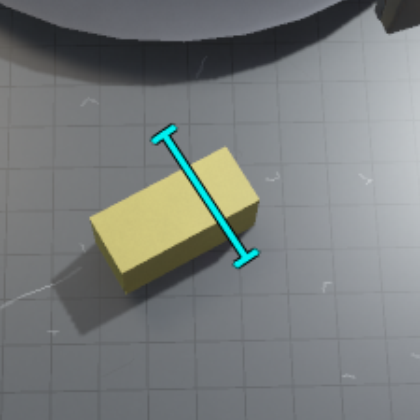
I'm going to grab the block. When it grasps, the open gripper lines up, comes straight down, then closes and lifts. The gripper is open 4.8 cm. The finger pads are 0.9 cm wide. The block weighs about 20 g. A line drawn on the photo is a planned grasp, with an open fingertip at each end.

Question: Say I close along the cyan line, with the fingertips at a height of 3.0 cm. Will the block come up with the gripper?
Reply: No
